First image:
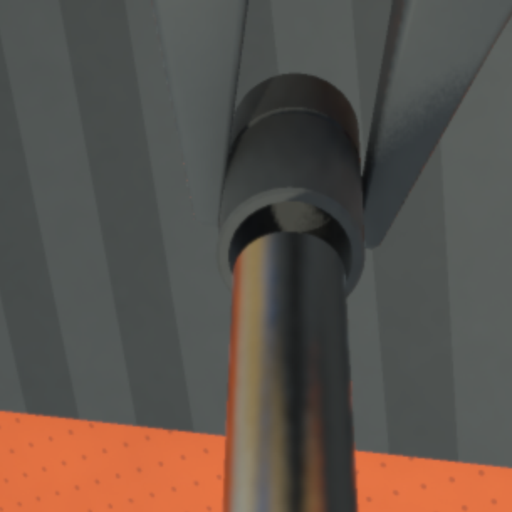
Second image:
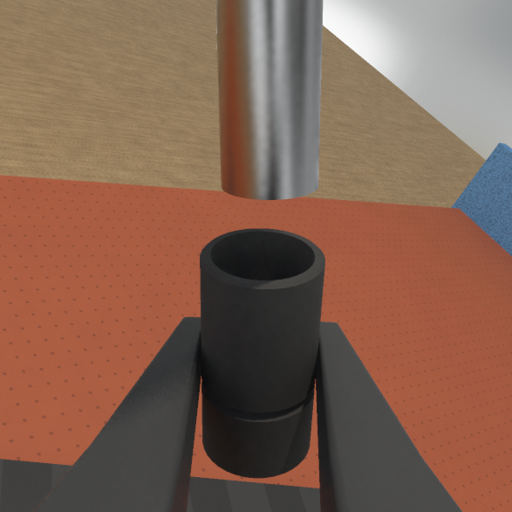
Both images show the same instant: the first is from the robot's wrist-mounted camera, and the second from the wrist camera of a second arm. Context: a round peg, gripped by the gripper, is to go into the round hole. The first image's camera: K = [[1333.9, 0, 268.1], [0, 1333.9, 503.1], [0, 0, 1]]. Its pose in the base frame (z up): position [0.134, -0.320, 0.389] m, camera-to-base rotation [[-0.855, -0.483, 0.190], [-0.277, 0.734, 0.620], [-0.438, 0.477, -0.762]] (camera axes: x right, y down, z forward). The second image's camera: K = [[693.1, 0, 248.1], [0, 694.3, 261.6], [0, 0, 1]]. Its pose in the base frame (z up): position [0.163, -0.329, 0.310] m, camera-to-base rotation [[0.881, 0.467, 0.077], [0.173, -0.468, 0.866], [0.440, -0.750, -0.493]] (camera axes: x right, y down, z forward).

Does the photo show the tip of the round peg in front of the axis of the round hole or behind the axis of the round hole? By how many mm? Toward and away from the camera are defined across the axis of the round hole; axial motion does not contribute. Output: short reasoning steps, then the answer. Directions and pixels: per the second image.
The second image: tip at [269, 185], round hole at [262, 254]
The first image: tip at [288, 278], round hole at [290, 258]
Let g be the gap along the axis, d the offset away from the second image's camera, and s the offset to the right in the second image
s ≈ 0.5 mm
In the second image it looks 7.8 mm out along the axis: 0.88 g + 0.47 d = 7.8
In the first image it looks 2.0 mm out along the axis: 0.49 g + 0.87 d - 0.11 s = 2.0
Solving: g = 10.9 mm, d = -3.8 mm
Answer: in front, 3.8 mm

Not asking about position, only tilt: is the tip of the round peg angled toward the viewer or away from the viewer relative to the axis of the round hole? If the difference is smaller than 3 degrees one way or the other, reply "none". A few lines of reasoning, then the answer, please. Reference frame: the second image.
If it were straight, the round peg would be seen about 68° from end-on
It's seen about 74° from end-on
Its back end leans 74 - 68 = 6° away from the viewer, so its tip points toward the viewer
Answer: toward

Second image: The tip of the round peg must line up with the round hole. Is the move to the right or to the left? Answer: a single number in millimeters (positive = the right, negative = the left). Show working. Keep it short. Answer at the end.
Tip at [269, 185], round hole at [262, 254]
Gap along the axis ≈ 10.7 mm
Pushed straight in, it lands at [266, 268]
Its miss has a component of 4.3 px to the right
Scale that way ≈ 8.18 px/mm
Offset = 4.3 / 8.18 = 0.5 mm
Answer: -0.5

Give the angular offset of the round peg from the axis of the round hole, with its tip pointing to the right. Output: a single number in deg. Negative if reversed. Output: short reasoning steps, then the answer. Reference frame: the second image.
Tip at [269, 185]
10 mm back along its center line: [269, 94]
If it were straight, that would be at [273, 97]
The difference has a component of 3.7 px to the left
At about 9.41 px/mm, that's 3.7 / 9.41 = 0.4 mm
Its back end leans asin(0.4 / 10) = 2° that way, so its tip points to the right
Answer: +2
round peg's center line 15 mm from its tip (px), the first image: [289, 380]
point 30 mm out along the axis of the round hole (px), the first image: [284, 428]
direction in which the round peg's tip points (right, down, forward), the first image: [0.01, -0.72, 0.70]
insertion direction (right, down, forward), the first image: [0.03, -0.64, 0.77]
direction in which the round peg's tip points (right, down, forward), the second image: [0.01, 0.92, 0.38]
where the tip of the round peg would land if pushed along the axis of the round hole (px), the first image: [290, 225]
